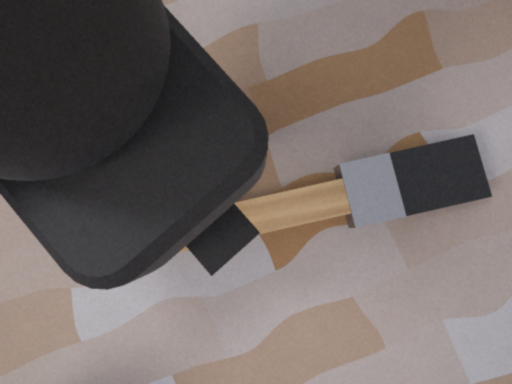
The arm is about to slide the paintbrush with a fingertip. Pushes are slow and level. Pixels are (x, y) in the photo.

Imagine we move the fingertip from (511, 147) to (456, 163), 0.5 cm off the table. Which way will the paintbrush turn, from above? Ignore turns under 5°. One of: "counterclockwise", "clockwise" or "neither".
neither
